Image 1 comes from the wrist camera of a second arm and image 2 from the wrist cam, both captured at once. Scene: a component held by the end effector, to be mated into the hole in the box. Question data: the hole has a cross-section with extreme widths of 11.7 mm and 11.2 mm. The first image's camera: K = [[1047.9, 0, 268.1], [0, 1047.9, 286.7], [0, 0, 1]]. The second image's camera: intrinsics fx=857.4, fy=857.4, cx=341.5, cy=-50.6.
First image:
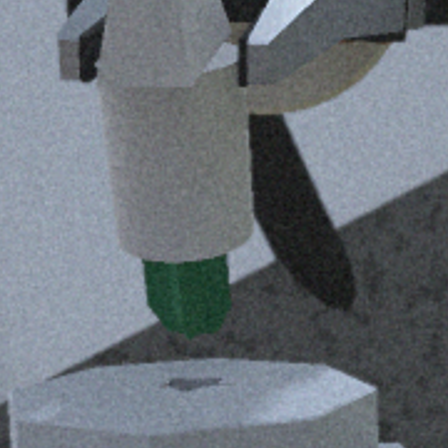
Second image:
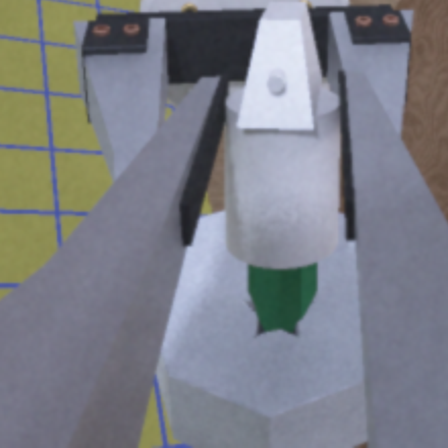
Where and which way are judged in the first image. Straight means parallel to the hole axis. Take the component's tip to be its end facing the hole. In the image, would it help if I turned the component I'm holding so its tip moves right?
No

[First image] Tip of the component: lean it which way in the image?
Left

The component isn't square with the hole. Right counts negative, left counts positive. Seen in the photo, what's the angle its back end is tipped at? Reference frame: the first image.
3°

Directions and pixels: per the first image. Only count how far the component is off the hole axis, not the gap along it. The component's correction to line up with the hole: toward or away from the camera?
Toward

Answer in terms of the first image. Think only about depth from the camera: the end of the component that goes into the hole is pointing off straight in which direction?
Away from the camera

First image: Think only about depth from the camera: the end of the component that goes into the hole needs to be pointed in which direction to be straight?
Toward the camera
